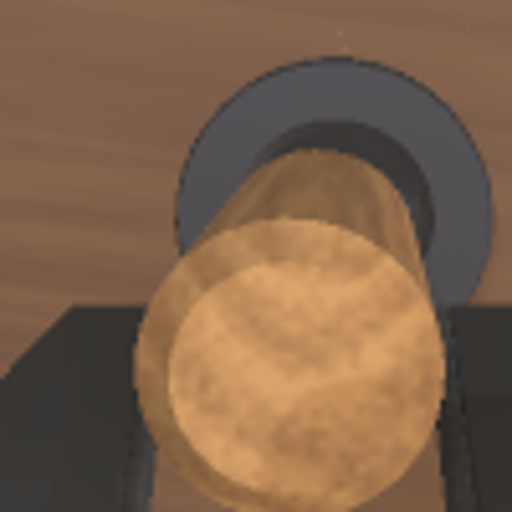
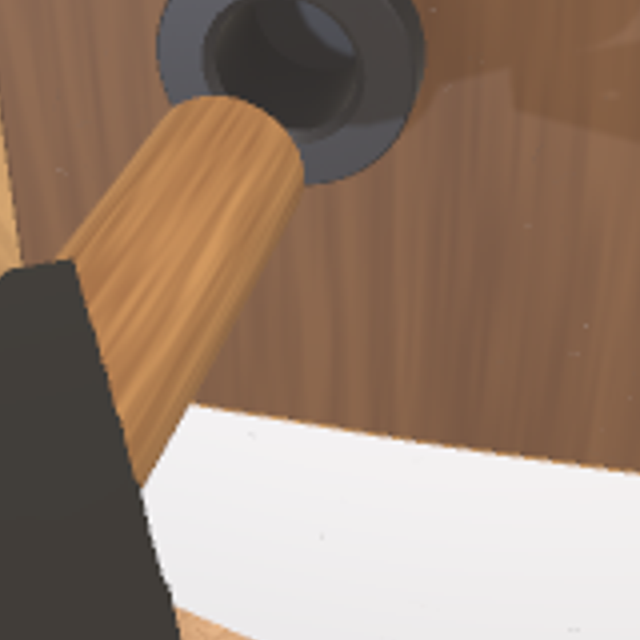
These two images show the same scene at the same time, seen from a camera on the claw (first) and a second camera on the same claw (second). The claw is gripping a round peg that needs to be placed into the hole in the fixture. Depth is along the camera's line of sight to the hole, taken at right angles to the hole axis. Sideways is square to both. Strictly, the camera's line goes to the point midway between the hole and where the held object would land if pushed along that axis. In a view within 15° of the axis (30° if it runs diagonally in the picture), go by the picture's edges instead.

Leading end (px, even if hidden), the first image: [317, 243]
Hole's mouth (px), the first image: [334, 219]
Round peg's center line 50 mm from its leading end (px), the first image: [293, 354]
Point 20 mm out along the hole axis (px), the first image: [329, 249]
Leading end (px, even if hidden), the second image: [232, 158]
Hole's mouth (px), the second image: [282, 69]
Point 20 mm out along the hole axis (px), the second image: [230, 155]
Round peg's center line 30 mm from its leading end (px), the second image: [119, 331]
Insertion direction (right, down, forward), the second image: [0.39, -0.47, 0.79]
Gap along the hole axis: 18.9 mm
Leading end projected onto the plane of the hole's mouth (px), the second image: [281, 78]
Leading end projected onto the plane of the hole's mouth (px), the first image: [323, 216]
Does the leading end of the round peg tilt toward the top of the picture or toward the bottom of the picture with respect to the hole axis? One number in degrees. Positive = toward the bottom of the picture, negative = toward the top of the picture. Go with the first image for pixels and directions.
1
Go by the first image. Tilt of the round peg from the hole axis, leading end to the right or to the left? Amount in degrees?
0 degrees
